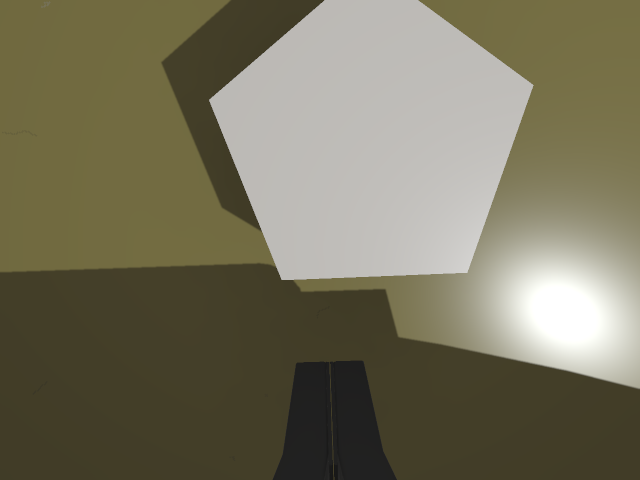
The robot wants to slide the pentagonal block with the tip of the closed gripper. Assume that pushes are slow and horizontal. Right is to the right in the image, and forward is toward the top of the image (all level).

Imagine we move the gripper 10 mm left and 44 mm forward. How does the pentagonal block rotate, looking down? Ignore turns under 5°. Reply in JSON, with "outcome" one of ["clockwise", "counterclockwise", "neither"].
{"outcome": "clockwise"}

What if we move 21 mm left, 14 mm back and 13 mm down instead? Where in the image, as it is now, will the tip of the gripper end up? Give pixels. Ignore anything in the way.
[255, 405]

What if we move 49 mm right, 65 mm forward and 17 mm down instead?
[525, 110]

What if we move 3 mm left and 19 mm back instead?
[319, 449]

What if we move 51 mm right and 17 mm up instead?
[578, 423]

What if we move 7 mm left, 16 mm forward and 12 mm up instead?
[298, 340]
